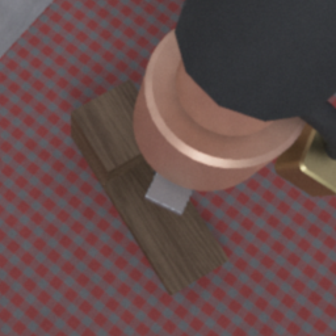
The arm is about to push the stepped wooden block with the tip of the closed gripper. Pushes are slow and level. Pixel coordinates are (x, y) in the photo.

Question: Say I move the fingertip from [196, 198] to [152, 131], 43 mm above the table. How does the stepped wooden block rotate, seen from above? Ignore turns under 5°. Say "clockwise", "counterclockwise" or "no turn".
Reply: counterclockwise
